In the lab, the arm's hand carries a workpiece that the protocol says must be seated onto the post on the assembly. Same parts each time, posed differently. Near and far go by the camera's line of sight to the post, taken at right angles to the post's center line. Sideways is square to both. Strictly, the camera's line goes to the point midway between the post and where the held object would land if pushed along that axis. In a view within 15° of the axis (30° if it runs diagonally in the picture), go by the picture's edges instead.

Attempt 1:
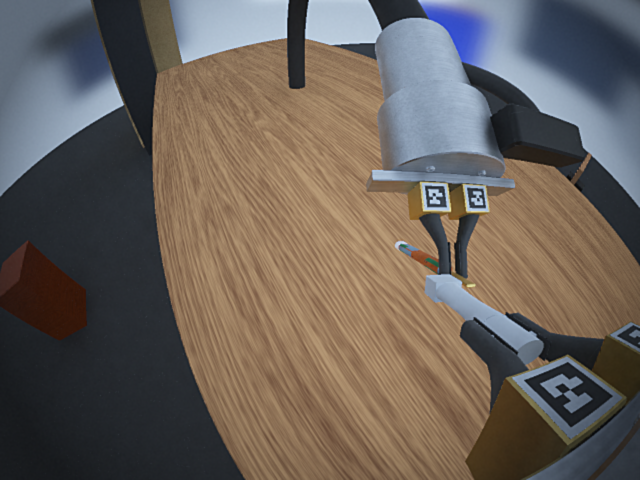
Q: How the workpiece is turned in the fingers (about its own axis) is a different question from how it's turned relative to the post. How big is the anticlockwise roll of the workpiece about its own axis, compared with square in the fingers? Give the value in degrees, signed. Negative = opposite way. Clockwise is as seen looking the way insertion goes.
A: 0
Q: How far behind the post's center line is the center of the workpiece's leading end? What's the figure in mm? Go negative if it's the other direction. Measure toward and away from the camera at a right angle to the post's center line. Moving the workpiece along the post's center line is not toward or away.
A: -19.9
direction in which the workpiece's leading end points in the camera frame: [0.00, -0.14, 0.99]

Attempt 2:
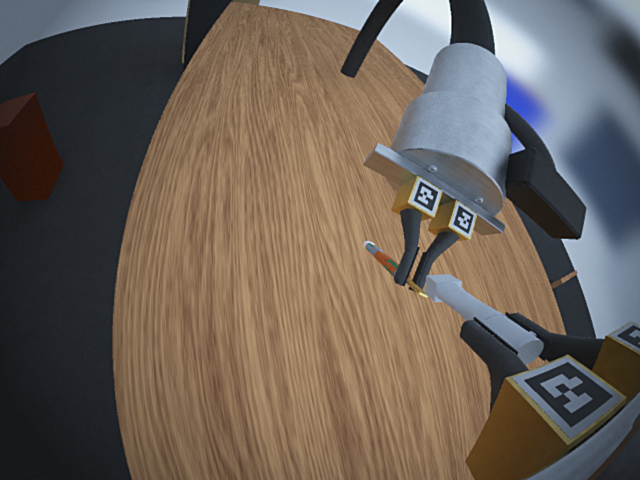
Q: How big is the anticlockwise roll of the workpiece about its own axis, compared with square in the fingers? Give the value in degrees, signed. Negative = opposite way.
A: 0
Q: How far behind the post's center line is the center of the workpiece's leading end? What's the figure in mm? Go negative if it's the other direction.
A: 1.9
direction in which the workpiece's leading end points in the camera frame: [0.00, -0.14, 0.99]

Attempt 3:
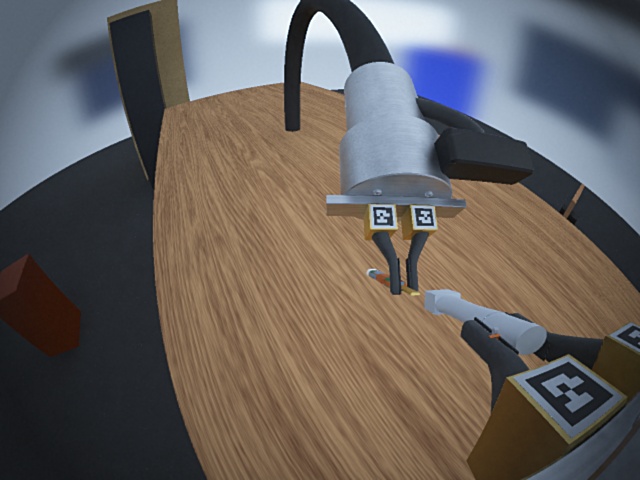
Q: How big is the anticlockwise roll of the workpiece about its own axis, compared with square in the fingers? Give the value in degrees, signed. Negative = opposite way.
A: 0
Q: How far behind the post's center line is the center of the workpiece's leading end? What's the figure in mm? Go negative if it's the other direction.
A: 3.1
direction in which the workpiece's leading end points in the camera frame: [0.00, 0.03, 1.00]

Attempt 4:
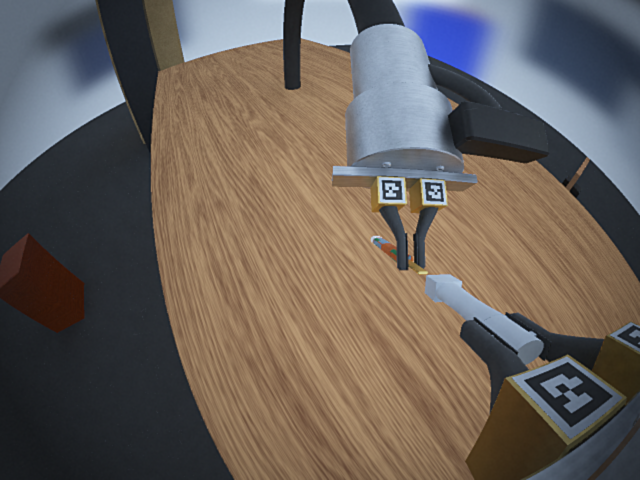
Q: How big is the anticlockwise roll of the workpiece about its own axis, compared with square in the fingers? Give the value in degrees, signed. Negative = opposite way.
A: 0
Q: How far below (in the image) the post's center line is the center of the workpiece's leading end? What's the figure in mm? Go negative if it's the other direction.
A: 0.0
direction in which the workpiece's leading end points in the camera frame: [0.00, -0.14, 0.99]

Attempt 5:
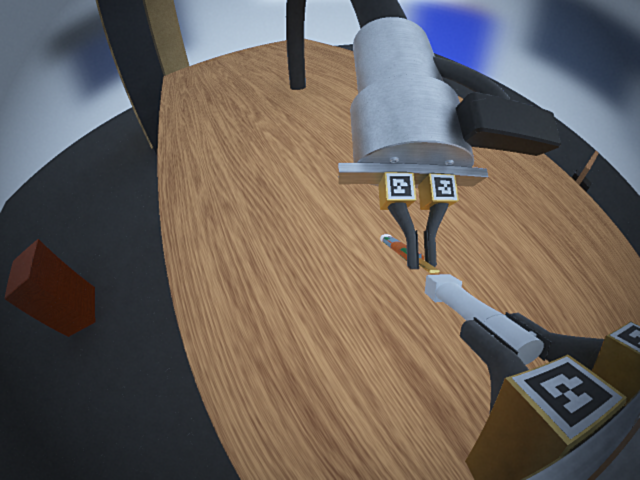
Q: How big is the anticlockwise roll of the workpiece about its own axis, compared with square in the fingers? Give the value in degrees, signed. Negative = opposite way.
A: 0
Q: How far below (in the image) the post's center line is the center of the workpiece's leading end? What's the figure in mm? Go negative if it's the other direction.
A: 2.4
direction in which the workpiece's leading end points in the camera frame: [0.00, -0.14, 0.99]

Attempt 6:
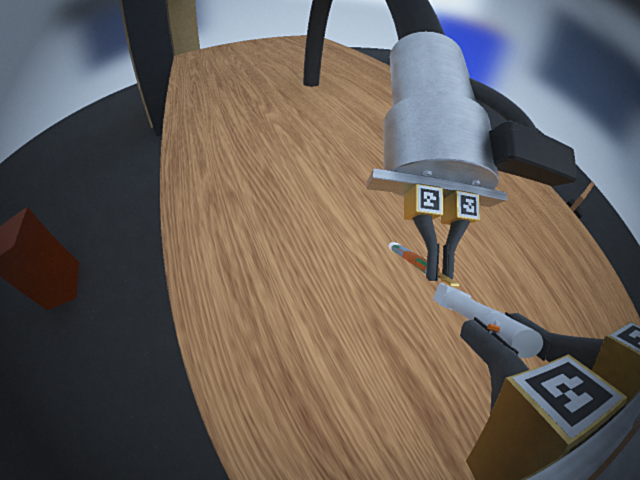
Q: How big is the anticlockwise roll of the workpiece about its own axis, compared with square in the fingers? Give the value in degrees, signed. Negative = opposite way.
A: -22
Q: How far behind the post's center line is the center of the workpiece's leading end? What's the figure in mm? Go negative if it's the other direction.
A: -9.9
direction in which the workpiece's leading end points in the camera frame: [0.10, 0.00, 0.99]

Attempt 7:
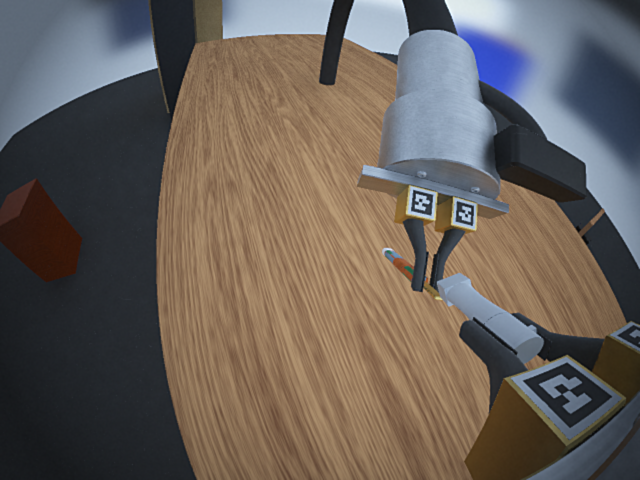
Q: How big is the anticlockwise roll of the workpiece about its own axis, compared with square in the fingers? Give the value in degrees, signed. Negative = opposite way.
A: 20
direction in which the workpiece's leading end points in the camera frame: [0.12, -0.11, 0.99]

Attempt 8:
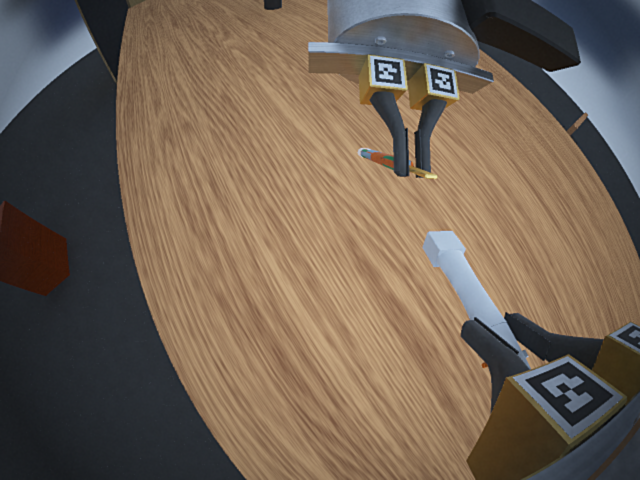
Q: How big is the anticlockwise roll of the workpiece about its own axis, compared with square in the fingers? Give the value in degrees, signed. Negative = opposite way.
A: -2
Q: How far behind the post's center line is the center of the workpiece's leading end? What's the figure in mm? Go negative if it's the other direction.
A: 17.2
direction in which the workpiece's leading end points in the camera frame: [-0.11, -0.62, 0.78]
